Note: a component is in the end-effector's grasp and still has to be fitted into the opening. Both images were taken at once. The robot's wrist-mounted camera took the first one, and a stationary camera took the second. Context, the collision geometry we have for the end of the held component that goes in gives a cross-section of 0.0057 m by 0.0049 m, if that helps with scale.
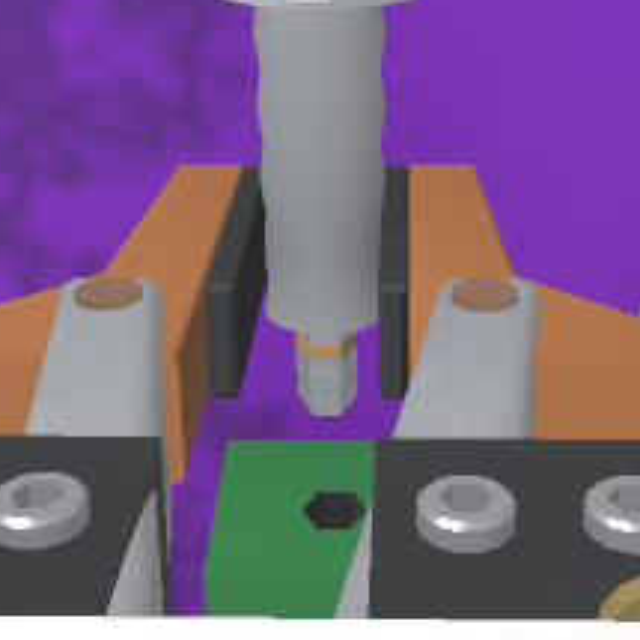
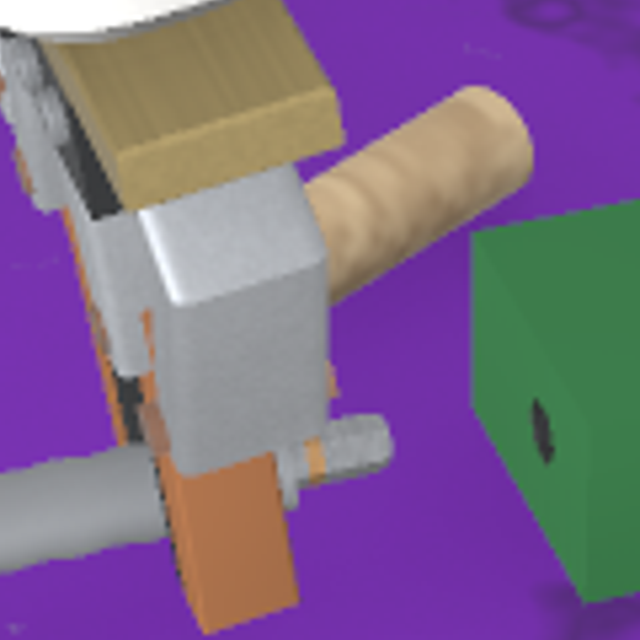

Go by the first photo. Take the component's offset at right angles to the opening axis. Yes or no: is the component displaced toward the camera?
Yes
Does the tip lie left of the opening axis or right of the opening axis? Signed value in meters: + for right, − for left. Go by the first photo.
0.000
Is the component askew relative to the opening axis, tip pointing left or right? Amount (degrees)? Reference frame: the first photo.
0 degrees
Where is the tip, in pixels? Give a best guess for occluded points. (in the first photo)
(327, 403)
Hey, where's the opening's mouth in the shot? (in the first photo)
(334, 509)
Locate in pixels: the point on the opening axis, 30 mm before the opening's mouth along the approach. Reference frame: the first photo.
(327, 255)
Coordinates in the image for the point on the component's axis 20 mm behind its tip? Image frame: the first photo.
(323, 218)
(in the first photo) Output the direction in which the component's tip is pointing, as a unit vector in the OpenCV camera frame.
[0.00, 0.89, 0.45]
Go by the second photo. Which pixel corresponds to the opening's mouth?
(541, 432)
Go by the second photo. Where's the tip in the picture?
(385, 440)
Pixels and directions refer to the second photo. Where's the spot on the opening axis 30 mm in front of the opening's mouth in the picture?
(238, 497)
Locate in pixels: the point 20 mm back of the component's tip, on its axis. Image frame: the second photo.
(179, 484)
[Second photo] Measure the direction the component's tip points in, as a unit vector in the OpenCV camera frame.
[0.94, -0.19, 0.27]
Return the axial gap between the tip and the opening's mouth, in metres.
0.016
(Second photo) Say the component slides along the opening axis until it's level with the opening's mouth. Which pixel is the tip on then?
(543, 406)
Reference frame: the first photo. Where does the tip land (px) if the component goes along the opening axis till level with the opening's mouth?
(331, 530)
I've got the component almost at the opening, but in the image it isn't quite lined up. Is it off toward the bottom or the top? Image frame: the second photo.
top
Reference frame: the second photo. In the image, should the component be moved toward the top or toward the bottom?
Bottom
